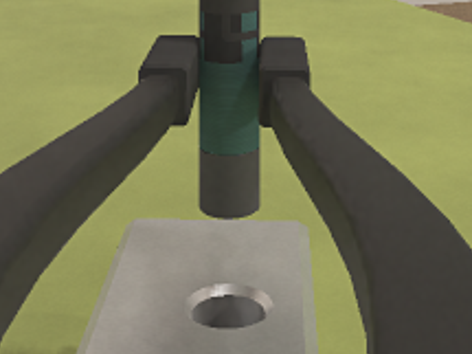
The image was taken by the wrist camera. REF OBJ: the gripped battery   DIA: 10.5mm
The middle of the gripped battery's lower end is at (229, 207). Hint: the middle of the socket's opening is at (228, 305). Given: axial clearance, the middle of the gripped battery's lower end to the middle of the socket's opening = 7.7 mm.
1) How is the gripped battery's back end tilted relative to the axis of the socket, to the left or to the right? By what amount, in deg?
1° left
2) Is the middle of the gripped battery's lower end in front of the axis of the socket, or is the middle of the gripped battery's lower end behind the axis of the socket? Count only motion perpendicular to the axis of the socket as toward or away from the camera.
Behind
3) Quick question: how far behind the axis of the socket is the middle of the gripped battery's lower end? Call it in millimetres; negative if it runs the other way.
17.2
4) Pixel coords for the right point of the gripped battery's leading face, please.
(259, 207)
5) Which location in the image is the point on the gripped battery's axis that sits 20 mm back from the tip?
(229, 88)
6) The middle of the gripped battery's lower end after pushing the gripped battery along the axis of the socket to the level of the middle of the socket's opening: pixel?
(228, 254)
